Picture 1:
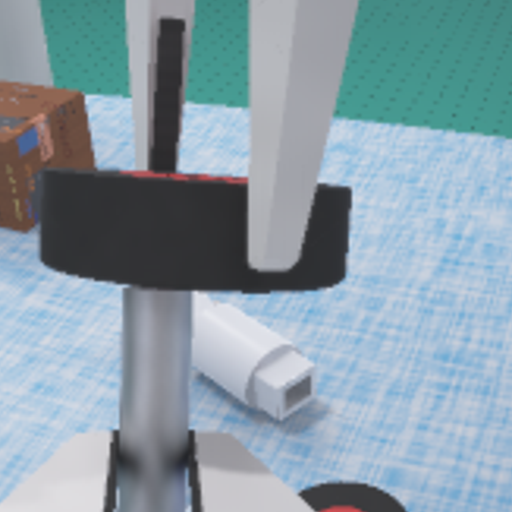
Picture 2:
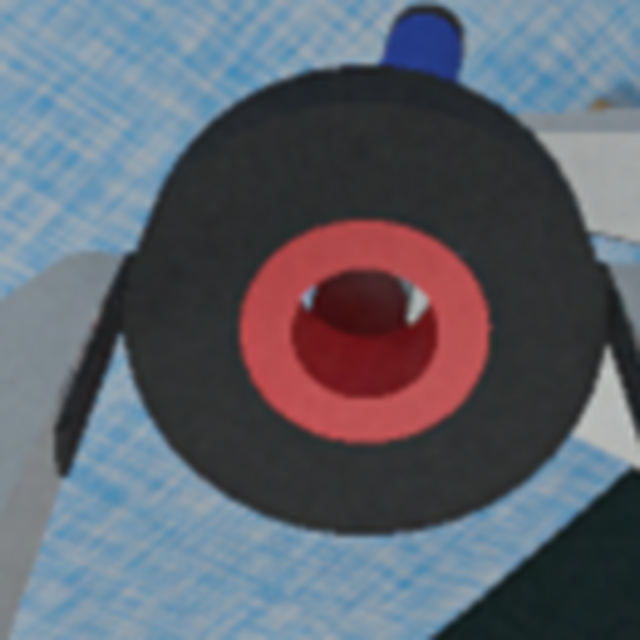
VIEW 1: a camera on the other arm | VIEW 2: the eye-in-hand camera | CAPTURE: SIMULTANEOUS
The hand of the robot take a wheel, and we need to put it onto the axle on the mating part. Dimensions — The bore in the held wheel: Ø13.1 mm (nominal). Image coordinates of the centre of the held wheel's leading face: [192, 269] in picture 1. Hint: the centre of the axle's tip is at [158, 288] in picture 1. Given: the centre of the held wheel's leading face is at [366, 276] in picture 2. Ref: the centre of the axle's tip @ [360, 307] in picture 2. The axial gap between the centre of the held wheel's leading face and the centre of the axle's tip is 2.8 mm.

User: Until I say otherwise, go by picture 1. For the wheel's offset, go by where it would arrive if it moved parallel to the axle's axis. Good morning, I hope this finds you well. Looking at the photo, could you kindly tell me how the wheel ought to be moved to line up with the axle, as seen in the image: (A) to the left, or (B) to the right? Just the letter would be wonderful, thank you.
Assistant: A

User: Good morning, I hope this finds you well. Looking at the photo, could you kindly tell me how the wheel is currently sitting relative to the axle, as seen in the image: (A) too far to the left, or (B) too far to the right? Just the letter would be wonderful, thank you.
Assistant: B

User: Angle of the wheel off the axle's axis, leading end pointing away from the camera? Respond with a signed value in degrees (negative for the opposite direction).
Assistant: 5.1

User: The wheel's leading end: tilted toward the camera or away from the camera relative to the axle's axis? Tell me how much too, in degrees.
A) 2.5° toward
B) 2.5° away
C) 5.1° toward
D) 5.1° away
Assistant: D

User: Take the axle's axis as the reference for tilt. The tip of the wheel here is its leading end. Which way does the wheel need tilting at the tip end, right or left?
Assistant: Right

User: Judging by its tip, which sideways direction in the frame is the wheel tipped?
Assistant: Left

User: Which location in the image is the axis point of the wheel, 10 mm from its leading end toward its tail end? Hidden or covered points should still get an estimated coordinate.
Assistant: [196, 198]

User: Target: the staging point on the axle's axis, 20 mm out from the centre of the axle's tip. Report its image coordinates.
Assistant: [162, 145]

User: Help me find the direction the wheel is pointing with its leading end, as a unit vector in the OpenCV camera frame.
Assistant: [-0.06, 0.99, 0.10]

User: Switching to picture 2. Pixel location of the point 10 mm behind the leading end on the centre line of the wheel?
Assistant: [365, 321]

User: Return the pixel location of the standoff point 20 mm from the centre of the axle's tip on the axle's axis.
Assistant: [335, 402]

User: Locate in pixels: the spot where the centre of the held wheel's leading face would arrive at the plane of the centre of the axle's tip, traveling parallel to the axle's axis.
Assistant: [369, 265]

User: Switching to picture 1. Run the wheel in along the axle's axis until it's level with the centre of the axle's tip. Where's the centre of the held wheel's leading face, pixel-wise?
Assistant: [191, 289]

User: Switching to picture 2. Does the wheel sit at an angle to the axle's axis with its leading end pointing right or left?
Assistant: left
